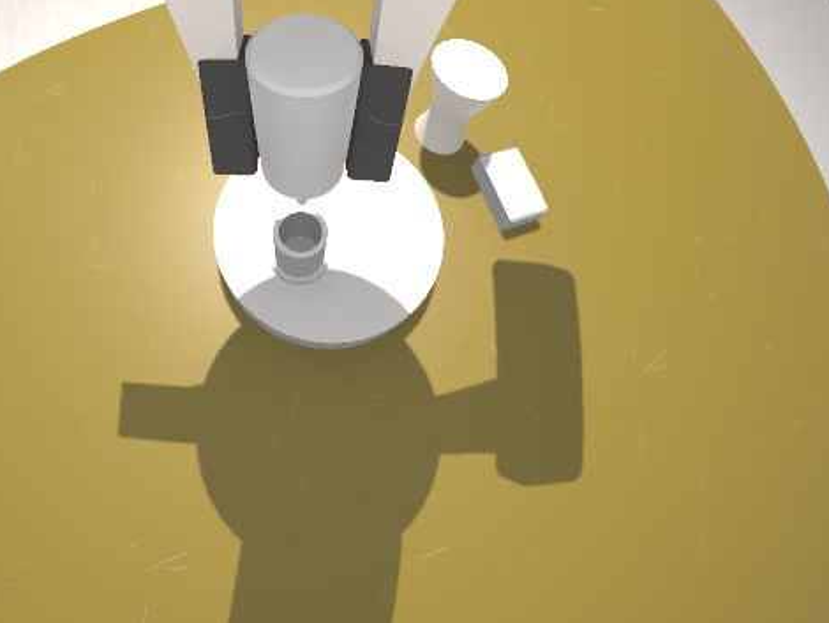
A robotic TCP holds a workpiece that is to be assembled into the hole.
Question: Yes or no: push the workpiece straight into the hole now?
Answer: Yes. It's lined up and straight, so slide it straight in.
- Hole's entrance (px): (300, 231)
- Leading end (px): (301, 202)
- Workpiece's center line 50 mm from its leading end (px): (303, 98)
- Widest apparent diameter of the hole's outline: 44 px
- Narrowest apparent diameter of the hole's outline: 40 px
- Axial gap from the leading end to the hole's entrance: 23.2 mm
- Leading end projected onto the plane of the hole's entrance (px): (300, 231)
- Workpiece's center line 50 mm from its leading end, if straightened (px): (305, 98)
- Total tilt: 0°
